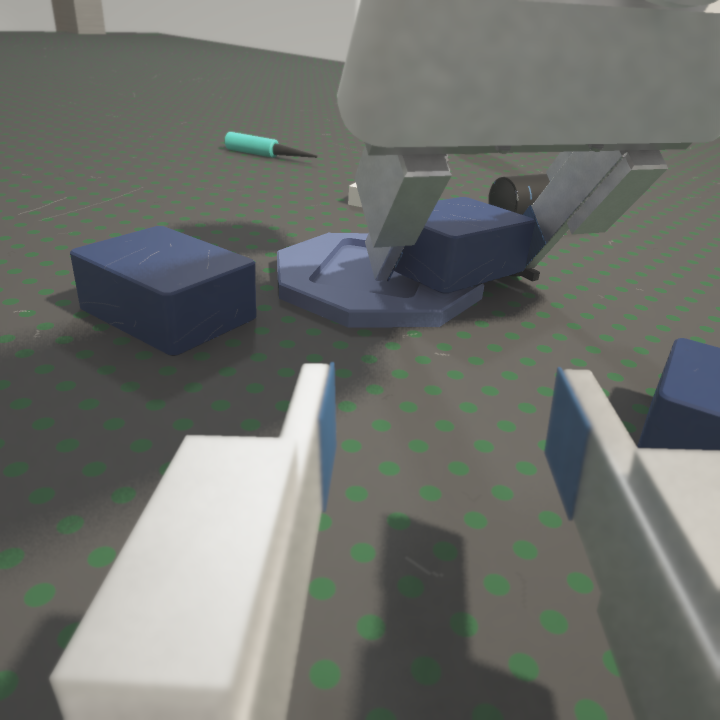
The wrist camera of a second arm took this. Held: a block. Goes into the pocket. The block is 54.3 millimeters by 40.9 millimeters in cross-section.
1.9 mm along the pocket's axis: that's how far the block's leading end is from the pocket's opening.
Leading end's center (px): [451, 266]
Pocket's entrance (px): [375, 264]
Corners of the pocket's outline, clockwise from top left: [344, 236], [434, 250], [412, 299], [305, 281]
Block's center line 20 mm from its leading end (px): [458, 221]
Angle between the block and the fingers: 37.3°
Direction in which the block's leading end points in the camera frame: [-0.09, 0.87, 0.48]
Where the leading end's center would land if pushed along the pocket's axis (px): [450, 271]
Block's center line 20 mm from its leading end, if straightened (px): [458, 222]

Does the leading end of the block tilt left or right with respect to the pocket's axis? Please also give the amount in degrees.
Left, 0.9°

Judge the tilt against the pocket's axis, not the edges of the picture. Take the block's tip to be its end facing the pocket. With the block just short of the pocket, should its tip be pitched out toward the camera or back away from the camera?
Back away from the camera

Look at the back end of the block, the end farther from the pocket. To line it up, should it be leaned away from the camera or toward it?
Toward it

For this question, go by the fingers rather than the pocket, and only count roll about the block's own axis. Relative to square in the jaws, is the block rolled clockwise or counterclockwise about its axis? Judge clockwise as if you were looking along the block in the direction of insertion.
Counterclockwise

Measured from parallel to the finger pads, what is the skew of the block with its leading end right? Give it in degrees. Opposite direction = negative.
-2.5

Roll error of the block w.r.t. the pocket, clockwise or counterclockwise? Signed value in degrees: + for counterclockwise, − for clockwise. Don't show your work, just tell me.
-34.6

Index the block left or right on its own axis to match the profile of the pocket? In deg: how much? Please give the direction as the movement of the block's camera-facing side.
Right, 34.6°
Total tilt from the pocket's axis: 2.3°
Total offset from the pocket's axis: 3.29 cm
